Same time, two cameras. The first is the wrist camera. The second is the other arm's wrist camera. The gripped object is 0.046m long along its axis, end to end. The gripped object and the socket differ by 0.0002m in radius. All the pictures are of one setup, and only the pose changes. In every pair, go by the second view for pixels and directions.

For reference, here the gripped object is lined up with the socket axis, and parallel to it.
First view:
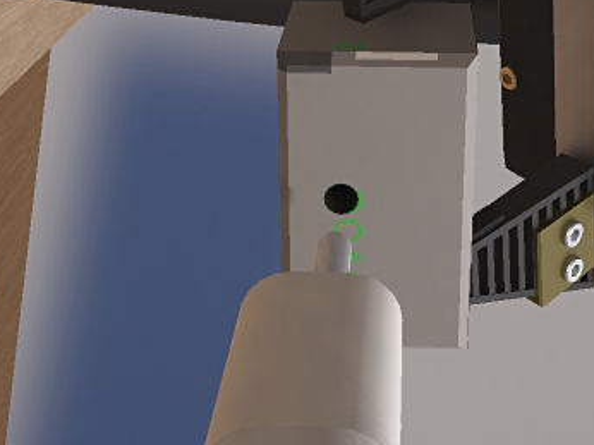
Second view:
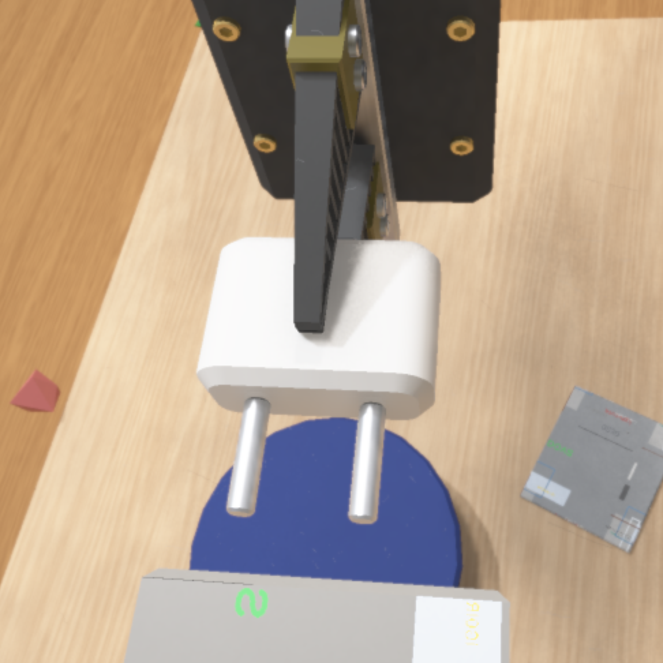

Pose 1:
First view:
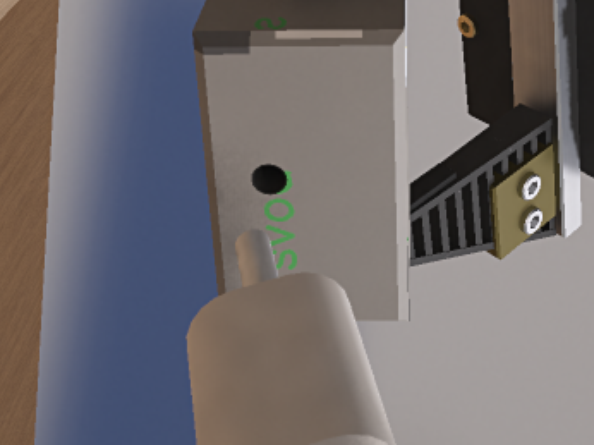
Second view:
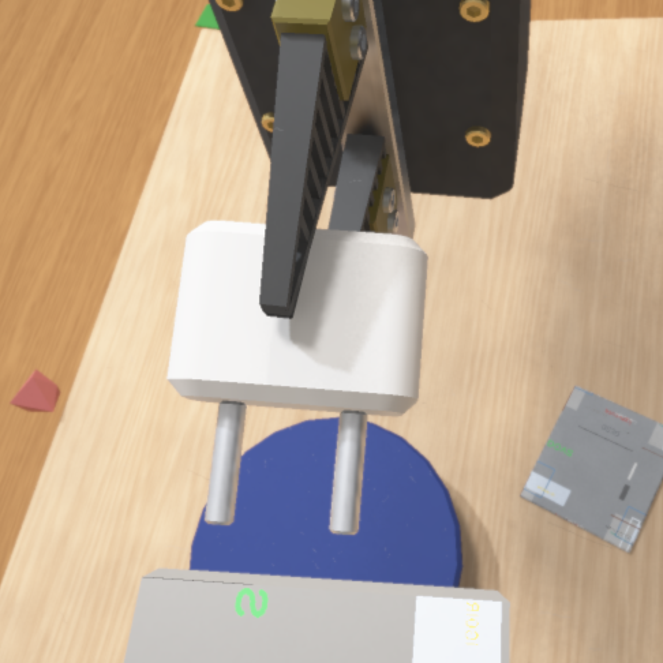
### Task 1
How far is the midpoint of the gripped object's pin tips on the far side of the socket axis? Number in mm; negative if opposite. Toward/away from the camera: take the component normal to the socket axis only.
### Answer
0.6
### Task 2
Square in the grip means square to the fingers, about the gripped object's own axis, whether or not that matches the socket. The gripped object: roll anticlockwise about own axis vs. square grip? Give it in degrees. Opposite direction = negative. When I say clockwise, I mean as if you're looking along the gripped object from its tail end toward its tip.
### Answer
8
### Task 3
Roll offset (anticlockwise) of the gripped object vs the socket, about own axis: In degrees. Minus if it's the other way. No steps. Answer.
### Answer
7
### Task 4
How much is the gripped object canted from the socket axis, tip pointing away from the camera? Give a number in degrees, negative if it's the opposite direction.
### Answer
15
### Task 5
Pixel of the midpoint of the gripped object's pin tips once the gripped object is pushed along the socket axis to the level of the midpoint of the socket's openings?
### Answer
[272, 593]
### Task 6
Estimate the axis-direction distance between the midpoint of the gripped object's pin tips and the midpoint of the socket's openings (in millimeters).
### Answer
9.3
